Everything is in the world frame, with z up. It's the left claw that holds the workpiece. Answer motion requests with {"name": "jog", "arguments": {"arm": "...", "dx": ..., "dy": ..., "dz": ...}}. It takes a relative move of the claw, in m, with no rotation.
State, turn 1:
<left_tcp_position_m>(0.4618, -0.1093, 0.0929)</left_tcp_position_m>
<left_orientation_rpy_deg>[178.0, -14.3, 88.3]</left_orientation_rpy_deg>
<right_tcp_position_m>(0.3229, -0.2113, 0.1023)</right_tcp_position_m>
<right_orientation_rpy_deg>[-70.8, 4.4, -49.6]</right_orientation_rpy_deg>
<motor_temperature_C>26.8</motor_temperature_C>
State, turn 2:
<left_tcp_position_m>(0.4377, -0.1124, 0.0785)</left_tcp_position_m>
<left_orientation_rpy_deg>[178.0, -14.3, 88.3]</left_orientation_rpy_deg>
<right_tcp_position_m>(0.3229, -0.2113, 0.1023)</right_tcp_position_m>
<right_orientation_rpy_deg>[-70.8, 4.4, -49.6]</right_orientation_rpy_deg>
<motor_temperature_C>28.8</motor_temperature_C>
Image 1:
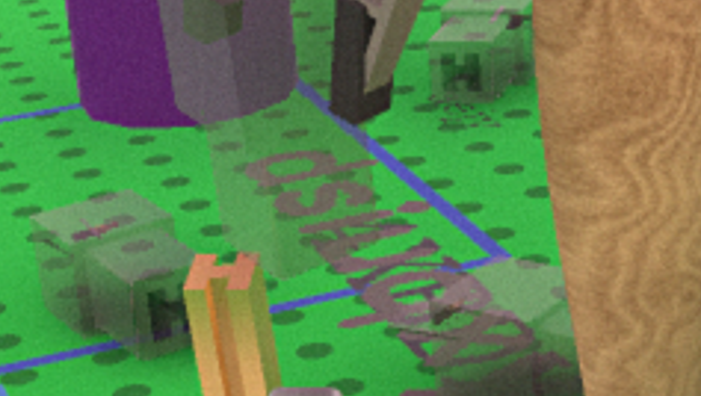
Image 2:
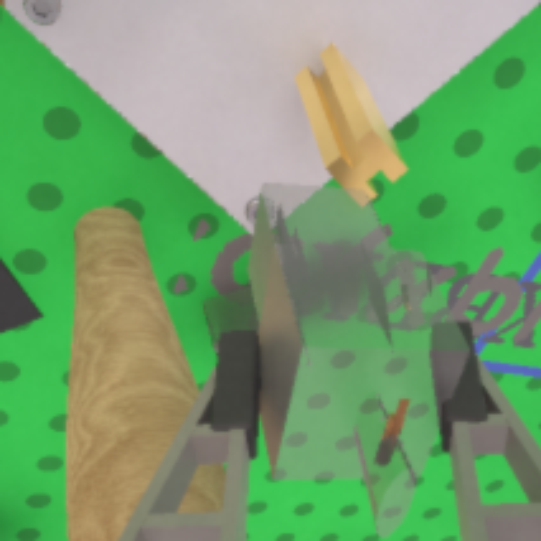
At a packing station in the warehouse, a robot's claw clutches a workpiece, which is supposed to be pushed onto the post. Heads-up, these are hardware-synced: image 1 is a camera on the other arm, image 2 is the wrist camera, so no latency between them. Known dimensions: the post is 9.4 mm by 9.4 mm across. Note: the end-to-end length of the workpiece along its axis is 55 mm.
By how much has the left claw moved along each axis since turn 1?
(-0.0241, -0.0031, -0.0144)

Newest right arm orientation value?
[-70.8, 4.4, -49.6]

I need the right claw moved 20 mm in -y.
{"name": "jog", "arguments": {"arm": "right", "dx": 0.0000, "dy": -0.0200, "dz": 0.0000}}
